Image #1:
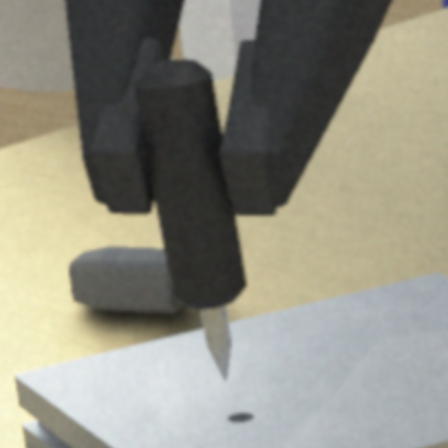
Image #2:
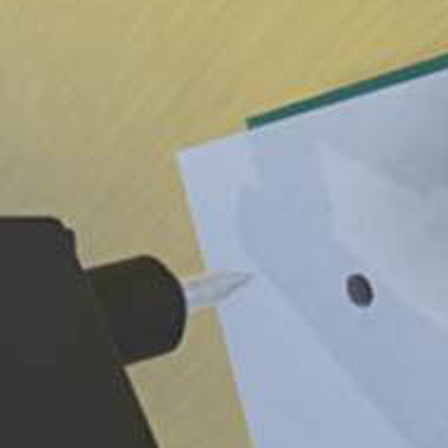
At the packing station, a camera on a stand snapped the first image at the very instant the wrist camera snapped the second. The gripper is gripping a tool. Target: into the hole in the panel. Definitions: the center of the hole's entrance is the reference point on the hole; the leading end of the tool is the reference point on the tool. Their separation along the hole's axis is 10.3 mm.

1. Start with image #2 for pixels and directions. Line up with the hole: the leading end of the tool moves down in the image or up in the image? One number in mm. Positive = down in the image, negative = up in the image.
6.3
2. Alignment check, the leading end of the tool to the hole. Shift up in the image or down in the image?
down
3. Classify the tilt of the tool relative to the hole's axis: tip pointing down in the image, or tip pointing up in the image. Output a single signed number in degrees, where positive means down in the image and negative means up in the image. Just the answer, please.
2
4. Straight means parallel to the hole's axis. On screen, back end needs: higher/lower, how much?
Lower, 2°
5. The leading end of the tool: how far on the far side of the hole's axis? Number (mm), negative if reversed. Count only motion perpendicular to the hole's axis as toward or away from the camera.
5.9
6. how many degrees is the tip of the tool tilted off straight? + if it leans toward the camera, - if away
-3°
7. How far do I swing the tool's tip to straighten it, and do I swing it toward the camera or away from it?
3°, toward the camera
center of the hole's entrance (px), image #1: [240, 417]
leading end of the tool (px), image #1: [225, 379]
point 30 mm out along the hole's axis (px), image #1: [223, 251]
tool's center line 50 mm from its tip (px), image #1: [174, 84]
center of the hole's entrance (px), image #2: [359, 290]
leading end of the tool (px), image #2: [253, 276]
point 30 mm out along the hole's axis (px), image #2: [168, 360]
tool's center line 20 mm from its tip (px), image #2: [126, 312]
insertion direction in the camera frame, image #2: [0.88, -0.28, 0.39]
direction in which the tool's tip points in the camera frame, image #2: [0.87, -0.23, 0.43]
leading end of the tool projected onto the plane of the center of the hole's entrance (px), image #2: [313, 255]
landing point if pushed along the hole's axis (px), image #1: [231, 436]
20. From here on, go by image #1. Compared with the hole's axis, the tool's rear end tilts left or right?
left
